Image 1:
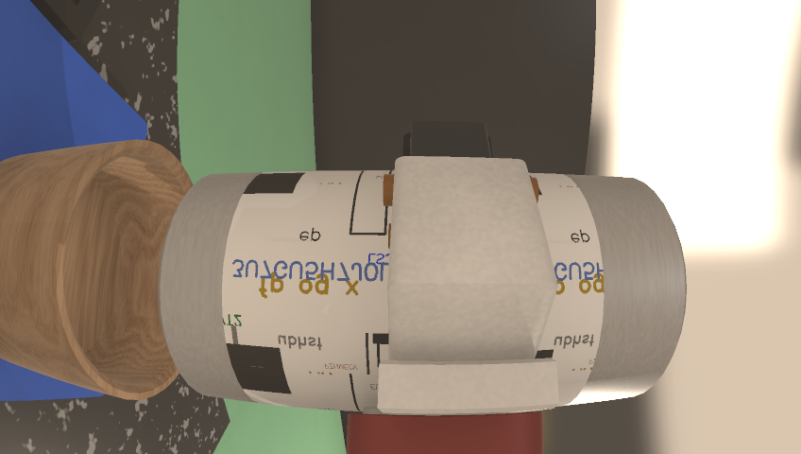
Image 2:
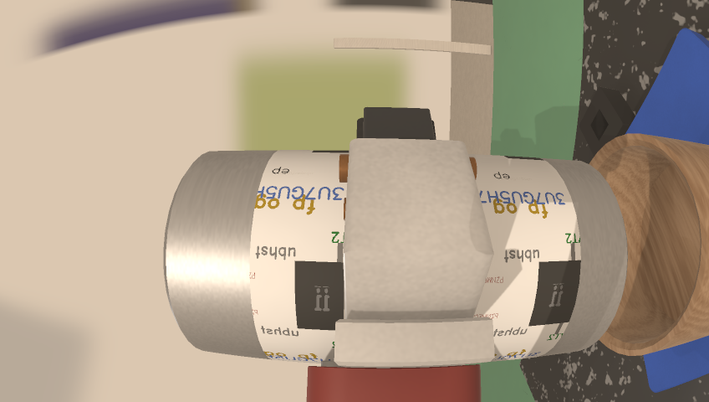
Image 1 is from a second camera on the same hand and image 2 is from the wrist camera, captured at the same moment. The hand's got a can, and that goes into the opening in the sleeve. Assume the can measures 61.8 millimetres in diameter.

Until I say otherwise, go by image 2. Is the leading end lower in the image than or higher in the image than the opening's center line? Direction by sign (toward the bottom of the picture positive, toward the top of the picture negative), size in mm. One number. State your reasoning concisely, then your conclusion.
Leading end at [572, 255], opening at [624, 245]
Gap along the axis ≈ 24.5 mm
Pushed straight in, it lands at [626, 252]
Its miss has a component of 7.6 px toward the bottom of the picture
Scale that way ≈ 2.82 px/mm
Offset = 7.6 / 2.82 = 2.7 mm
So: 2.7
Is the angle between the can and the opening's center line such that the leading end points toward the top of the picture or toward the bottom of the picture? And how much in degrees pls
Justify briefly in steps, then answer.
Leading end at [572, 255]
50 mm back along its center line: [426, 258]
If it were straight, that would be at [426, 259]
The difference has a component of 0.8 px toward the top of the picture
At about 3.39 px/mm, that's 0.8 / 3.39 = 0.2 mm
Its rear end leans asin(0.2 / 50) = 0° that way
So: 0°
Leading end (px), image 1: [215, 284]
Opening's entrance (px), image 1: [149, 270]
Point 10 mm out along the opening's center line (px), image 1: [175, 272]
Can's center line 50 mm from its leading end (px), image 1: [393, 291]
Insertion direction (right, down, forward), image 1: [-1.00, -0.01, 0.02]
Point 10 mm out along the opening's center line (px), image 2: [603, 246]
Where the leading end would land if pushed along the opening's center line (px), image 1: [147, 279]
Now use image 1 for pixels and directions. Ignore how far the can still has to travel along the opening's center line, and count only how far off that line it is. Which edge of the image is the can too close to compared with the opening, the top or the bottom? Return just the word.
bottom
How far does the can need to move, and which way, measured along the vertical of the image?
2.8 mm toward the top
